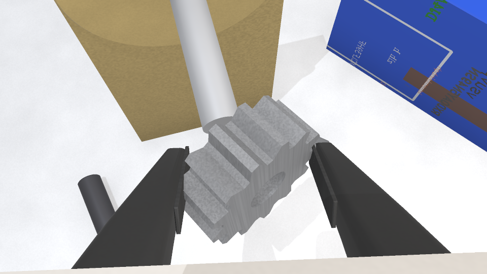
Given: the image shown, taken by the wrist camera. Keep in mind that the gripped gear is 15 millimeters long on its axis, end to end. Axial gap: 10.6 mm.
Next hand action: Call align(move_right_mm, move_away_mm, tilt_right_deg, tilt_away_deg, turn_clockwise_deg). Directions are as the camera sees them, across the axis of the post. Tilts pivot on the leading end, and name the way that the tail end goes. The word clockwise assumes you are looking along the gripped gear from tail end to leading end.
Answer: align(-0.3, 4.9, -28, 7, 0)
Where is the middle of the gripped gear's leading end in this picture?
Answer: (230, 153)
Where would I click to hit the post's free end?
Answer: (222, 125)
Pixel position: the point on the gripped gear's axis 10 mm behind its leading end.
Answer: (255, 177)
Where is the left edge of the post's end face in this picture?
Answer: (203, 130)
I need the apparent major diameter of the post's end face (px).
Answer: 39
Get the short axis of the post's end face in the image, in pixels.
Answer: 15
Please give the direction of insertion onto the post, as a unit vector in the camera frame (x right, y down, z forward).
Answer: [-0.26, -0.90, 0.35]
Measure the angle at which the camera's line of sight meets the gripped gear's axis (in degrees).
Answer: 67.8
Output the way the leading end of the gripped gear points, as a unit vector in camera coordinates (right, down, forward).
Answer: [-0.67, -0.63, 0.39]
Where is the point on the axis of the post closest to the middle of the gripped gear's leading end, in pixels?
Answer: (231, 158)
